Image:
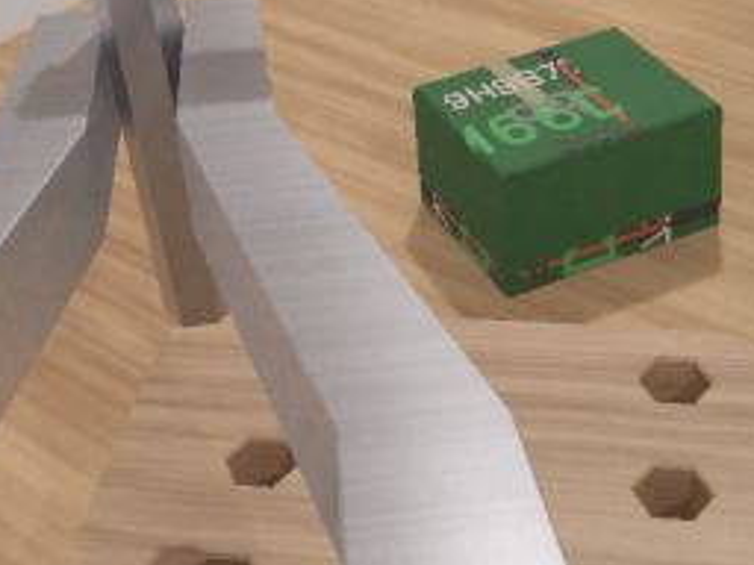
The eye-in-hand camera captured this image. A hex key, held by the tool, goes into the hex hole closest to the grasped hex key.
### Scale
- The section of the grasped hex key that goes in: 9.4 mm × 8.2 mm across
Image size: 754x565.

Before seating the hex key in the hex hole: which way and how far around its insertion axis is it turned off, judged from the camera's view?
counterclockwise 14.1°
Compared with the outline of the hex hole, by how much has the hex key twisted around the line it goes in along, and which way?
Anticlockwise, 14.1°.
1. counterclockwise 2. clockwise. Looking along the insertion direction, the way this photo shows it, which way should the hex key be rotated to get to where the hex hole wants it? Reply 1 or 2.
2
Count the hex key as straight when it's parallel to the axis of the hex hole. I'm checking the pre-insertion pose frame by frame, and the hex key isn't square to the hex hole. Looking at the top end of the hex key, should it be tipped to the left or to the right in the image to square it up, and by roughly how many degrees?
To the right, about 2.9°
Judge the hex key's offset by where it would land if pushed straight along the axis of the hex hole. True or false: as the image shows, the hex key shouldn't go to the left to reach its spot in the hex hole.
True
